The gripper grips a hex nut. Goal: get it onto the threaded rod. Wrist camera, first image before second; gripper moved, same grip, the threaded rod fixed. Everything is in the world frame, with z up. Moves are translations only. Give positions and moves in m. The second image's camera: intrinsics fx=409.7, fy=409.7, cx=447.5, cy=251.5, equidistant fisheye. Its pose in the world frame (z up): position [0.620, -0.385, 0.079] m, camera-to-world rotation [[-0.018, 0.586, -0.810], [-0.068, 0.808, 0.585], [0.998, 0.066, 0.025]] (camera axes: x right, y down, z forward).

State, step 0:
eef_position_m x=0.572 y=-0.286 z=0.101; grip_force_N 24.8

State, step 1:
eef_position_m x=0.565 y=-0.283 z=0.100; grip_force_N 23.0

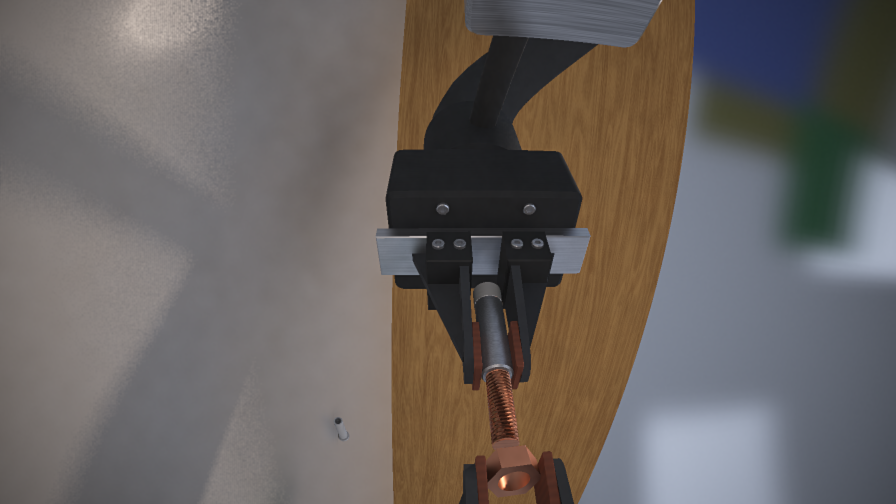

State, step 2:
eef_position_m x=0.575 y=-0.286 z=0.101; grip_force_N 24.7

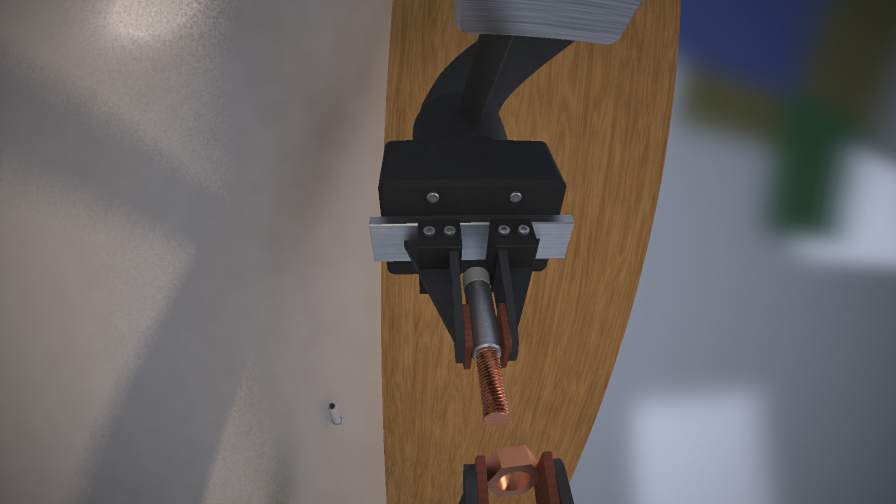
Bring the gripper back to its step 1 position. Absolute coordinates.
x=0.565 y=-0.283 z=0.100

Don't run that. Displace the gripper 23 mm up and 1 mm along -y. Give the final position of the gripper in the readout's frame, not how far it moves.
x=0.575 y=-0.287 z=0.124

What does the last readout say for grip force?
24.7 N
